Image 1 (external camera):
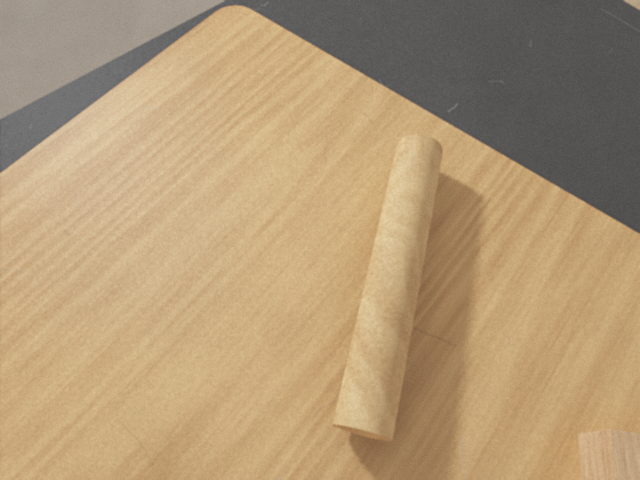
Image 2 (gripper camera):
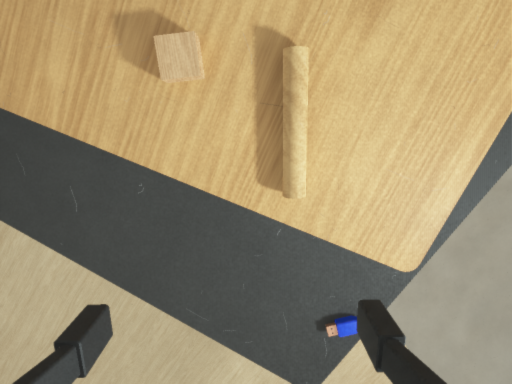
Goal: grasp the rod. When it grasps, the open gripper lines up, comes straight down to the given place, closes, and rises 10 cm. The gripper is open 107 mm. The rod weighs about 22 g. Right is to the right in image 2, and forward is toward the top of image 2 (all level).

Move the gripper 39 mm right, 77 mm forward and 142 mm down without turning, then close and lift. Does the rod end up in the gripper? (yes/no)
yes

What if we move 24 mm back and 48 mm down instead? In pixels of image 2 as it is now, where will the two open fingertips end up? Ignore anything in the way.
(151, 304) and (328, 301)

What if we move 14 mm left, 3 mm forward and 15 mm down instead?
(96, 294) and (318, 290)

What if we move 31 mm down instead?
(137, 283) and (338, 279)
